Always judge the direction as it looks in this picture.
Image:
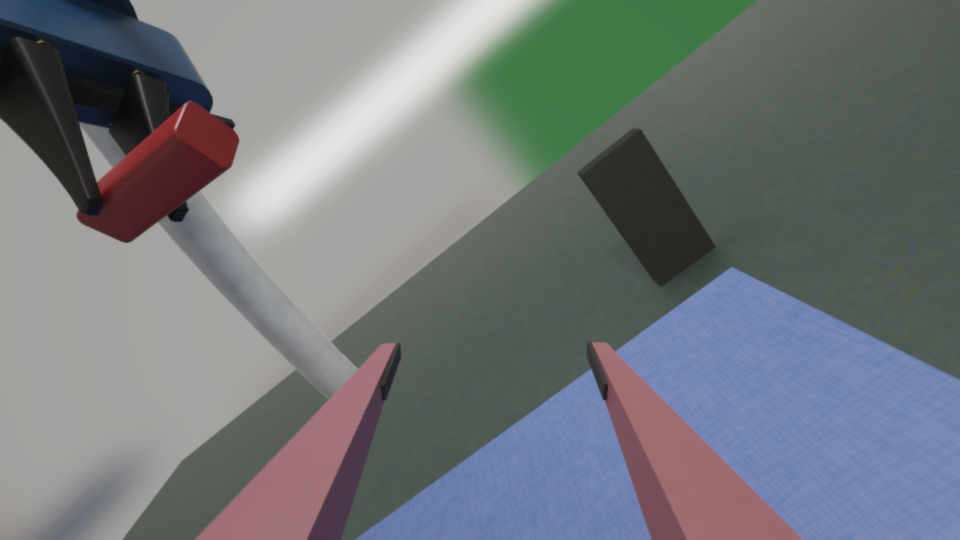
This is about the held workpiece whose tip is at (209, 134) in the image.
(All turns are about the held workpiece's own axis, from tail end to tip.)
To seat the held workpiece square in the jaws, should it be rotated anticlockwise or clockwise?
anticlockwise
